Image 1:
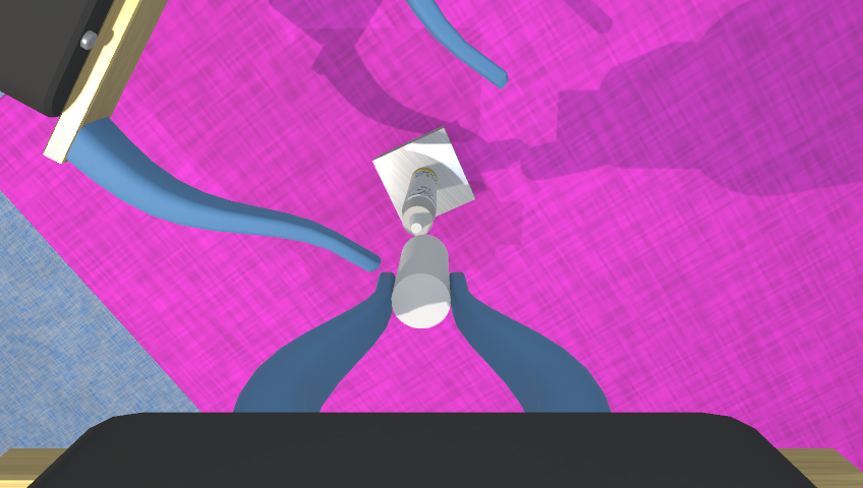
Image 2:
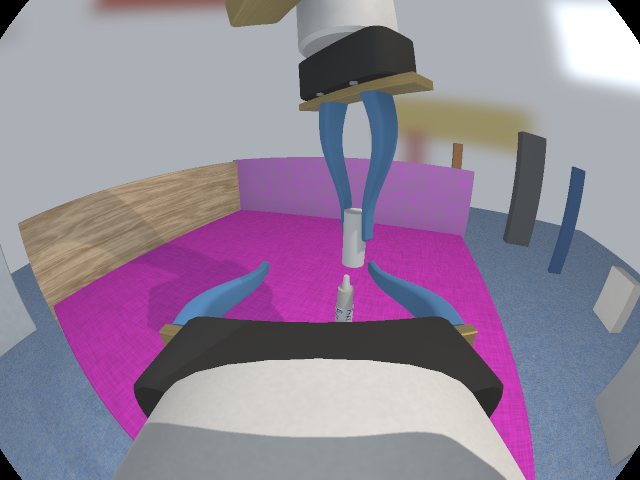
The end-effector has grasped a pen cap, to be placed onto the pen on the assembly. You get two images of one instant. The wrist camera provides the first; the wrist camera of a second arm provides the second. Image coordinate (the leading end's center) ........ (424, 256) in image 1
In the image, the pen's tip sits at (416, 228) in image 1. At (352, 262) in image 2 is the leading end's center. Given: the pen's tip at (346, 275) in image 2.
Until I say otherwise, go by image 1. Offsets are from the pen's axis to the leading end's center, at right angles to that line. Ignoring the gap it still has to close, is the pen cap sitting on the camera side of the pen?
No

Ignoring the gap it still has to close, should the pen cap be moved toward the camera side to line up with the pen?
Yes

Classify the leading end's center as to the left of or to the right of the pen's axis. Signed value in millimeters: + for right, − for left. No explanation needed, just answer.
+4.2

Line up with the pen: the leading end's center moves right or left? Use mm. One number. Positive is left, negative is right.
+4.2
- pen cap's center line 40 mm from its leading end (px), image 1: (421, 300)
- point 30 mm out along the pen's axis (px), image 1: (412, 252)
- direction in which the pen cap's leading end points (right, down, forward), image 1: [0.03, -0.27, 0.96]
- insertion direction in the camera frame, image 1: [0.03, -0.27, 0.96]
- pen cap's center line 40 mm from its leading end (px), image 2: (355, 212)
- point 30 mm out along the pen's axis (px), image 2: (348, 238)
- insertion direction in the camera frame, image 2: [0.00, 0.92, 0.39]
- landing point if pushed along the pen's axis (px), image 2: (352, 270)
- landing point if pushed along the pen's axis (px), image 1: (425, 250)

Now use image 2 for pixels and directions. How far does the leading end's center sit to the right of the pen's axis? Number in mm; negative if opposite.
+4.1

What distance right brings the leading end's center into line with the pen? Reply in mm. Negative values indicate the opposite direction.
-4.1
